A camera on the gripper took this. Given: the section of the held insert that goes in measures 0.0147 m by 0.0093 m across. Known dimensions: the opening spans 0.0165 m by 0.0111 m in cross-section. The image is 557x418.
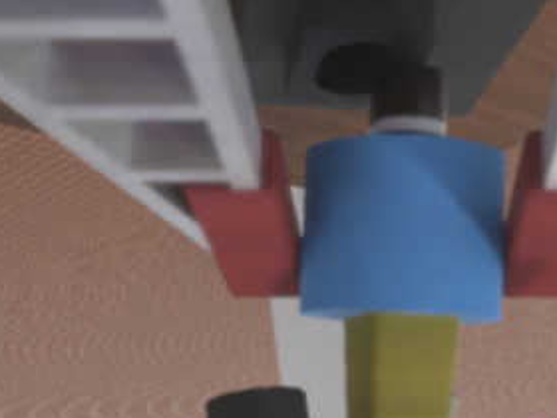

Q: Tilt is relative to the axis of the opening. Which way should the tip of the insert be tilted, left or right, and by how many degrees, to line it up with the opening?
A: Left, 5 degrees
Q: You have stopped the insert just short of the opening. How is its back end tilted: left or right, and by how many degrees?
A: Left, 5°
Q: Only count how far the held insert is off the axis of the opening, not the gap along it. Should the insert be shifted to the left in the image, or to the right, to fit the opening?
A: It should be shifted to the left.
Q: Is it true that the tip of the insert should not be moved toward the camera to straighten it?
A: Yes
